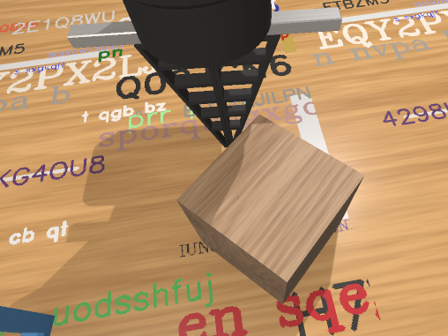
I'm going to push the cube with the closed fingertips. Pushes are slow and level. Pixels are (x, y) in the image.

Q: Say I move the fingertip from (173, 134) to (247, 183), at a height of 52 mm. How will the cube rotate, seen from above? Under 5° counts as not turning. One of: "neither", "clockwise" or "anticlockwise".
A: neither

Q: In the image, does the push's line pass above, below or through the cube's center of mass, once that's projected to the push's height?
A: Through it

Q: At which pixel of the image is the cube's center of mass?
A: (271, 214)
